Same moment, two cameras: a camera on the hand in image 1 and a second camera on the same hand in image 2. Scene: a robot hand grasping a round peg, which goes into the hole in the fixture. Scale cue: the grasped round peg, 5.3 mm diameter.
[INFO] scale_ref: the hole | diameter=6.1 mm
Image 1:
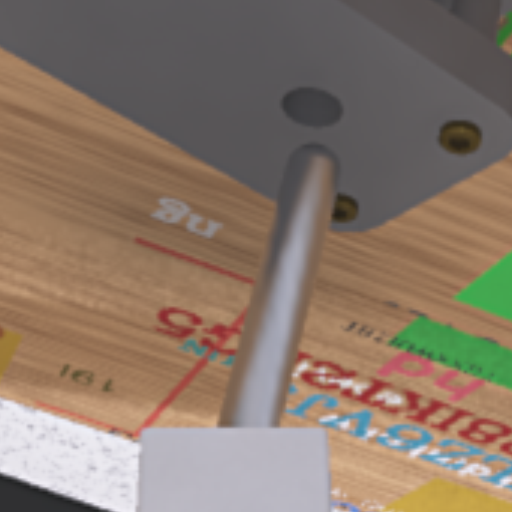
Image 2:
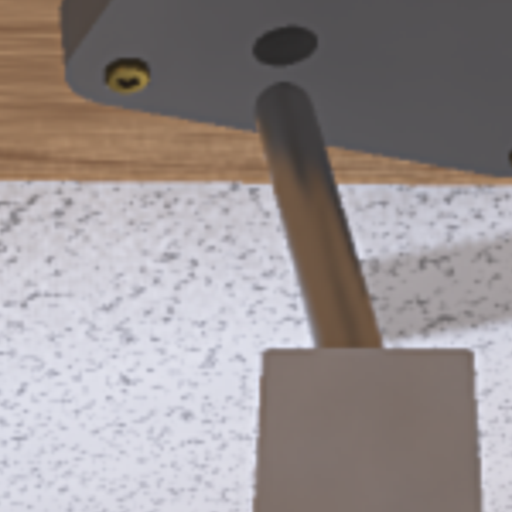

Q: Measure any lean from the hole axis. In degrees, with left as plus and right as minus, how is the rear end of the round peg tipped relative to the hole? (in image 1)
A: +2°
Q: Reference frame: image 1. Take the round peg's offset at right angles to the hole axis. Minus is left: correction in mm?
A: -1.4 mm
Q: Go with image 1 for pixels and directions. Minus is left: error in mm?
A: 1.4 mm
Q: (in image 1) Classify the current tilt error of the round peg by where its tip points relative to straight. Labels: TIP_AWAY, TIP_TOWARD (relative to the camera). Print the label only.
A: TIP_TOWARD
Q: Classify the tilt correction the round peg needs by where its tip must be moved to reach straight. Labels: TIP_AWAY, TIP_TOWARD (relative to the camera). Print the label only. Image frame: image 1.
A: TIP_AWAY
